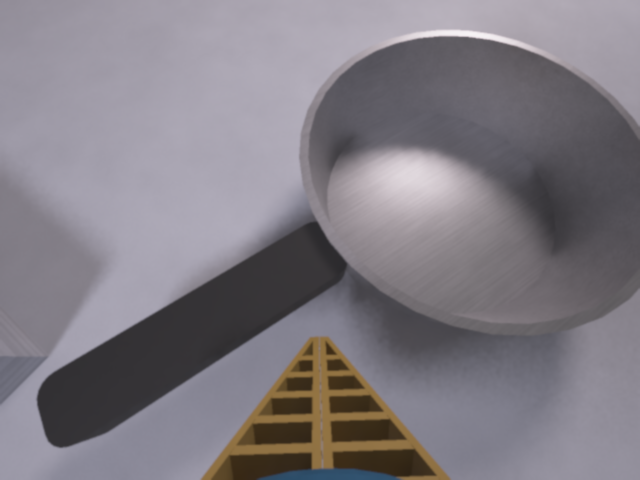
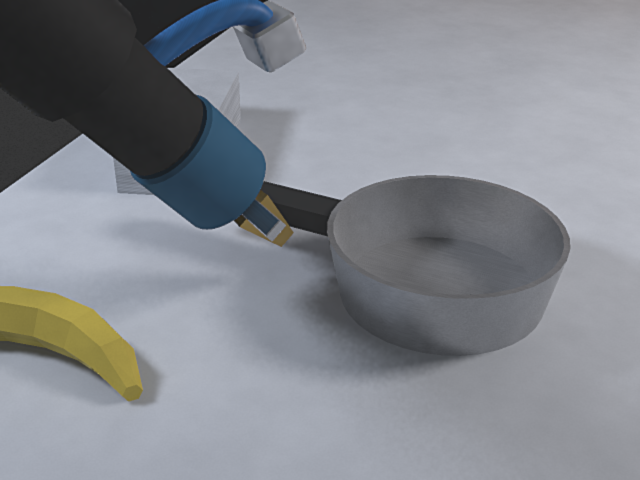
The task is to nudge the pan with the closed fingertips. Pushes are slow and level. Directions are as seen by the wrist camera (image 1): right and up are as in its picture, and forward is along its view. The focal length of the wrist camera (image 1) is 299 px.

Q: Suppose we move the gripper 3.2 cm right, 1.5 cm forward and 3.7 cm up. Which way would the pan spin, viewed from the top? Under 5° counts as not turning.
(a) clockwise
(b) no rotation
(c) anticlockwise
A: b

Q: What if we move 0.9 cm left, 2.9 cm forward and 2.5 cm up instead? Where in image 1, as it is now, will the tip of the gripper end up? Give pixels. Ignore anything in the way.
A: (298, 269)

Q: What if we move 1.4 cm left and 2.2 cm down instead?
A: (278, 415)
